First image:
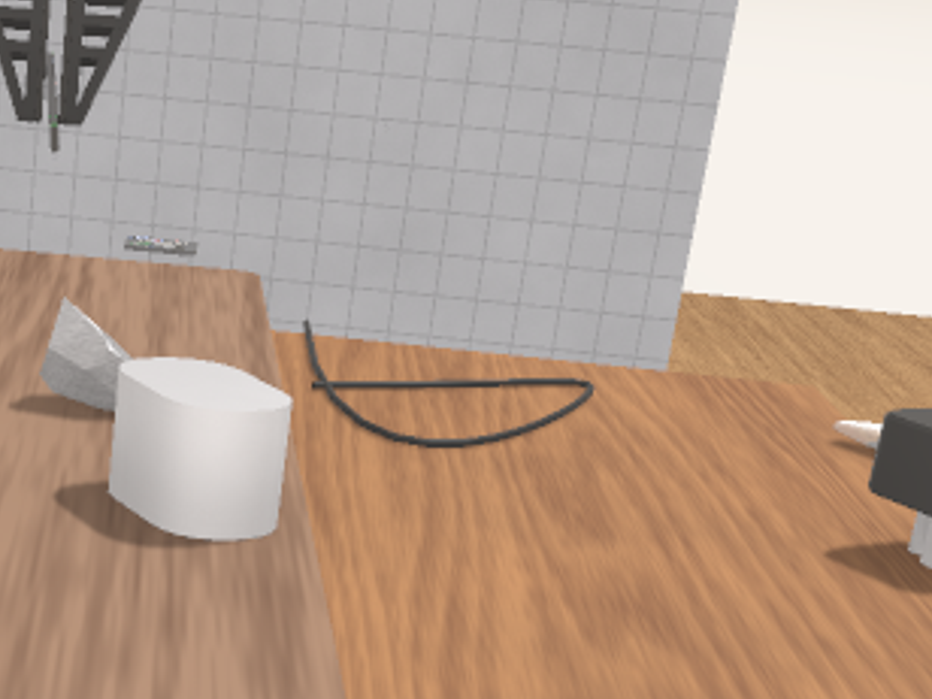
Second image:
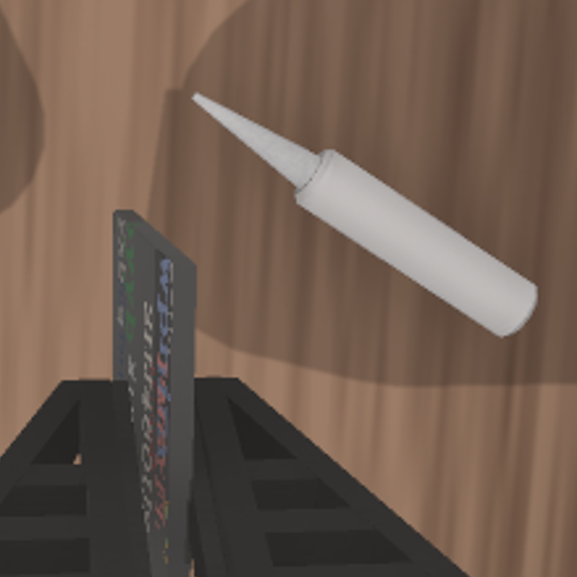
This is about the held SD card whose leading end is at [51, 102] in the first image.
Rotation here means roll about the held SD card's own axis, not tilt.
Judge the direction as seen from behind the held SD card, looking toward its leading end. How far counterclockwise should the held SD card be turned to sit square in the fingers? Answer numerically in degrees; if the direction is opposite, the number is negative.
8.2
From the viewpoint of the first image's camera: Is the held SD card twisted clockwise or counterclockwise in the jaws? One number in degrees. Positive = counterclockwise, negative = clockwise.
8.2
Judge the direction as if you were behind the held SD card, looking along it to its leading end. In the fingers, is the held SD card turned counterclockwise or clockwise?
Clockwise
